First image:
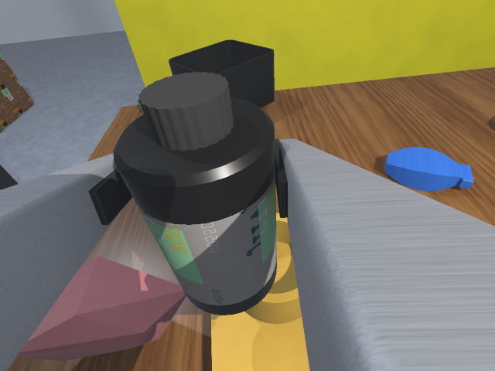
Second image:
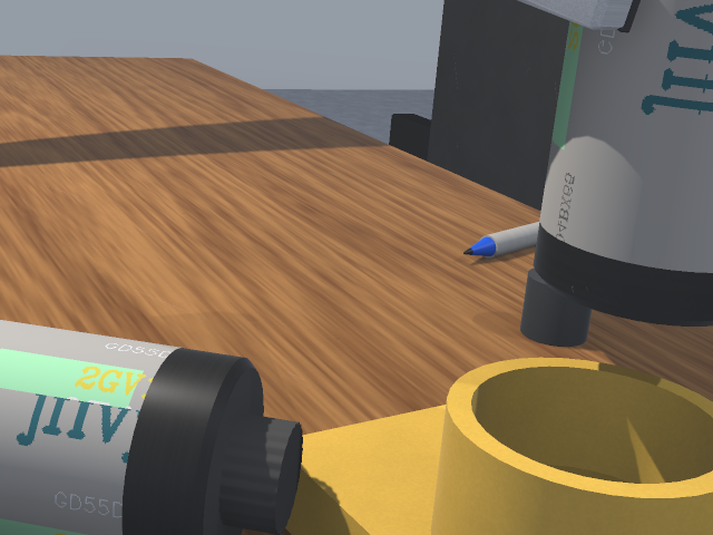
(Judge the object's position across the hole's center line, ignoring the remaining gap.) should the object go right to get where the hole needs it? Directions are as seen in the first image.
yes
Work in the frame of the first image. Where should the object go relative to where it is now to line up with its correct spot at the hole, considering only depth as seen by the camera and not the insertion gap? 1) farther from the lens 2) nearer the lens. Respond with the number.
1
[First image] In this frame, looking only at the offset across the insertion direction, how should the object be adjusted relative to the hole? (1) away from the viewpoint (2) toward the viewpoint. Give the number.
1
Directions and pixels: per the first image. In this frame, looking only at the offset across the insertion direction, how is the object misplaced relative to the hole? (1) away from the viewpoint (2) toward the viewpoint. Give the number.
2
